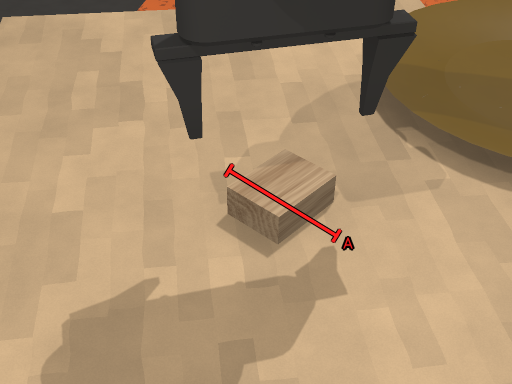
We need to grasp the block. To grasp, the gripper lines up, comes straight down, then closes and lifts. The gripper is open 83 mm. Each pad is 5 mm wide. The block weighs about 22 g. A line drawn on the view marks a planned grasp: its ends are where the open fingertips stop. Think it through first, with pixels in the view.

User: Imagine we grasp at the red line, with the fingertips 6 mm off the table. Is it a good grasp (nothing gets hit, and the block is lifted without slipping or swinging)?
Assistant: Open fingertips: [228, 170] and [336, 235]
Way in: clear.
The fingers overlap it by 14 mm from their tips.
Width at the pads: 37 mm
Once gripped, the pads press on it head-on.
Weight: about 22 g
Center of mass: [281, 194], 2 mm horizontally from the middle of where it's gripped
The pads can hold that.
Answer: Yes.
